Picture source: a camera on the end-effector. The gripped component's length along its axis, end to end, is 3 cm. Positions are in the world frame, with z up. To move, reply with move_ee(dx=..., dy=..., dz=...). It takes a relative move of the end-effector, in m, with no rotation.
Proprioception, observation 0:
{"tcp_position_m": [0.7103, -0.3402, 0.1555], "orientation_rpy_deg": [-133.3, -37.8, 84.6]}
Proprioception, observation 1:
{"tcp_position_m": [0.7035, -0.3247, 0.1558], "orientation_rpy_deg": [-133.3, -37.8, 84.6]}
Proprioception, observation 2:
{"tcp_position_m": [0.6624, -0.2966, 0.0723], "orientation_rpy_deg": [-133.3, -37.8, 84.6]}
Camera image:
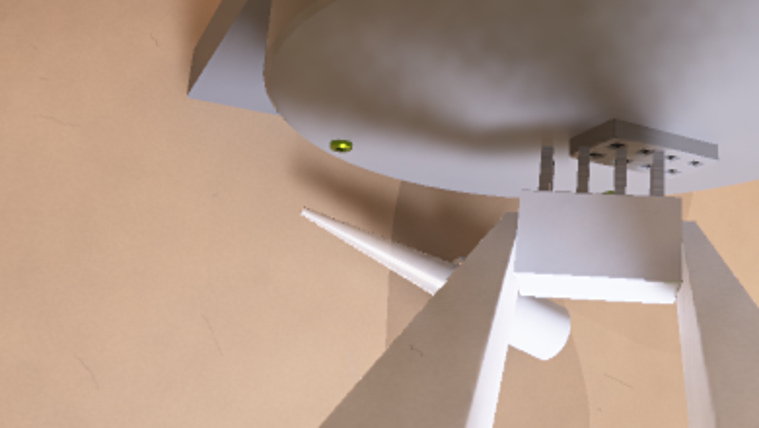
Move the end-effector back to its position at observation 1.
move_ee(dx=0.0411, dy=-0.0281, dz=0.0835)
